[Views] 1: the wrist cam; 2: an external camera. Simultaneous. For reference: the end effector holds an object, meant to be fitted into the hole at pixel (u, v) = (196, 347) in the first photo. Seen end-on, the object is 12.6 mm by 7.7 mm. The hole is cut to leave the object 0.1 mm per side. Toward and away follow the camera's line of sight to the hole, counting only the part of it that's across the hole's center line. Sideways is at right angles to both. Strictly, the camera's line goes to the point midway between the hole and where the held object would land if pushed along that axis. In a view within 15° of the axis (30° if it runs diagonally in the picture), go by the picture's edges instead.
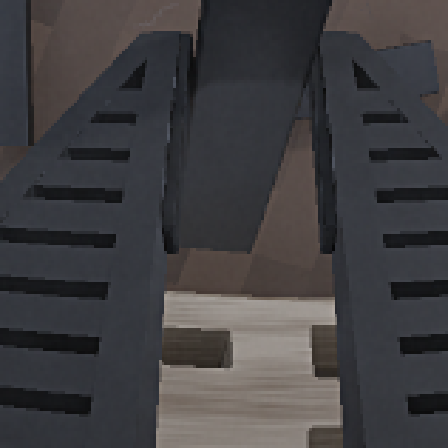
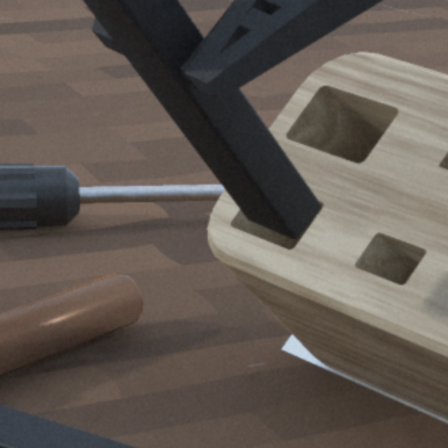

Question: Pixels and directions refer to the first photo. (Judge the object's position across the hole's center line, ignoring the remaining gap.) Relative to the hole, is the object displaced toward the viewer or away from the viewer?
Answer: Away from the viewer
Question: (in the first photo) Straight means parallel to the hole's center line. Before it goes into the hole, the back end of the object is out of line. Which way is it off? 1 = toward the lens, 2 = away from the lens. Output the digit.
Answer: 1
